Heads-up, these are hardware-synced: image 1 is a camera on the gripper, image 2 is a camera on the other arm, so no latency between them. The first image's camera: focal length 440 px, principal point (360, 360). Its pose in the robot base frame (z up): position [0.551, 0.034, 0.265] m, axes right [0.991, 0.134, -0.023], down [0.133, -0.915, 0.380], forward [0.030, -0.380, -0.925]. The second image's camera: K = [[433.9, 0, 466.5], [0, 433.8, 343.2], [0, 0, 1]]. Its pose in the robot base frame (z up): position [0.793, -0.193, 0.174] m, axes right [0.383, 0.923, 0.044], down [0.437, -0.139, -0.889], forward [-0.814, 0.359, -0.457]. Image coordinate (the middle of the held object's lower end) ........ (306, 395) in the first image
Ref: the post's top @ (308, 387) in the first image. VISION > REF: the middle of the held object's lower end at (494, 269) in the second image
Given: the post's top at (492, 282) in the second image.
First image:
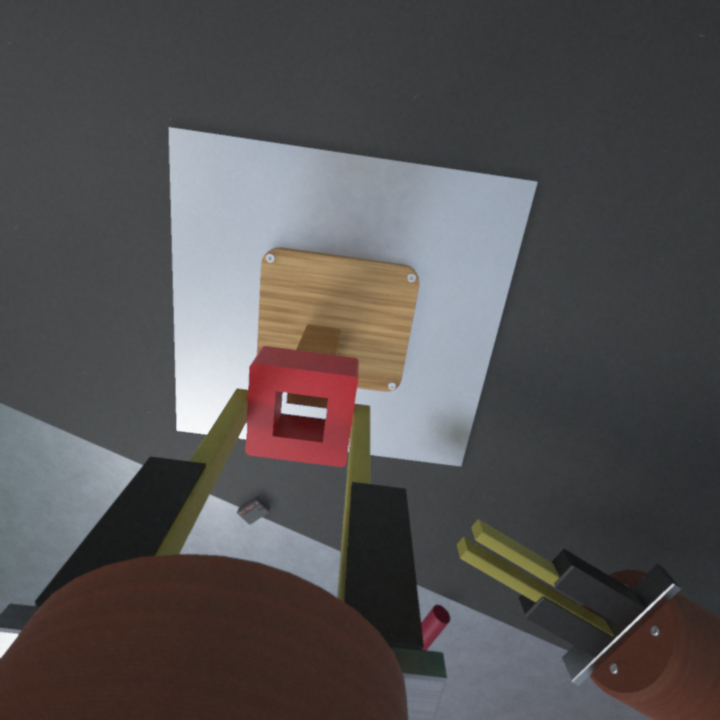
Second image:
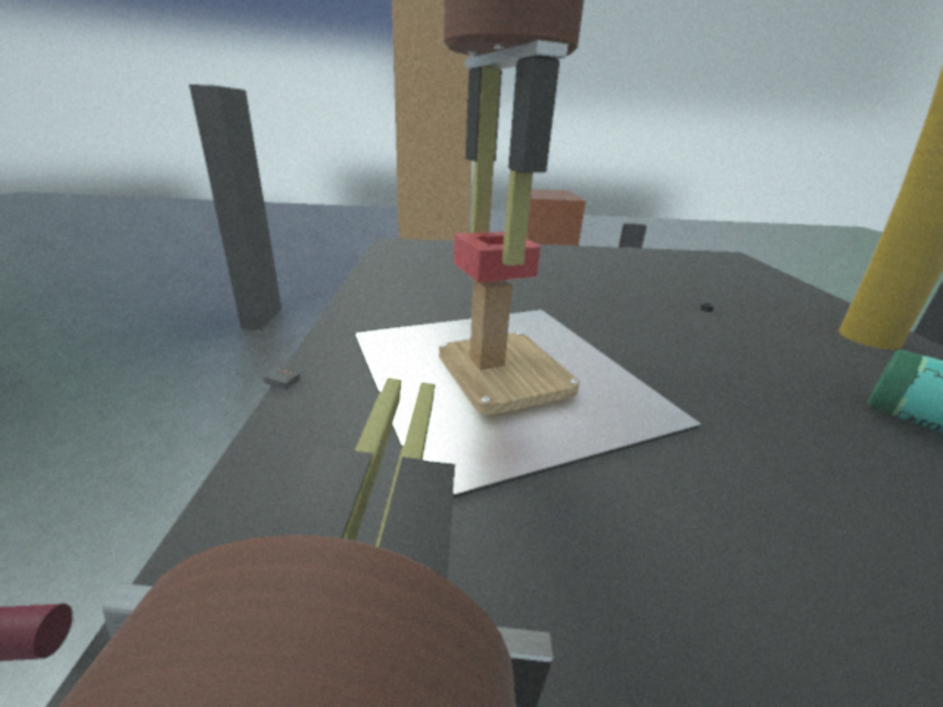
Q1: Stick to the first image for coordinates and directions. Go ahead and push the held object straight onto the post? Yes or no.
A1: Yes. It's lined up and straight, so push it straight on.
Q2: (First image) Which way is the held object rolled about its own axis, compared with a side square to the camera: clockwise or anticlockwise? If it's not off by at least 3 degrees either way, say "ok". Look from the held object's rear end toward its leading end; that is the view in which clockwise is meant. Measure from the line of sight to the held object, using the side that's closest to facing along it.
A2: Anticlockwise
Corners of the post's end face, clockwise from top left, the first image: (289, 365), (332, 371), (327, 408), (286, 403)
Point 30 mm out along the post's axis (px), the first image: (299, 419)
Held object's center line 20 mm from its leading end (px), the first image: (299, 417)
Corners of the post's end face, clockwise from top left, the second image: (473, 278), (499, 276), (512, 285), (485, 288)
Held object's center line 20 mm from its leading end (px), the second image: (496, 240)
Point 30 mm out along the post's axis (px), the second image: (495, 239)
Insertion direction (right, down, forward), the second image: [-0.04, 0.89, 0.46]
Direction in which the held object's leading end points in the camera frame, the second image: [-0.04, 0.89, 0.46]
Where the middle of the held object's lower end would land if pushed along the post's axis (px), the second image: (493, 282)
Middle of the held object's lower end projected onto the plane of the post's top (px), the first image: (308, 387)
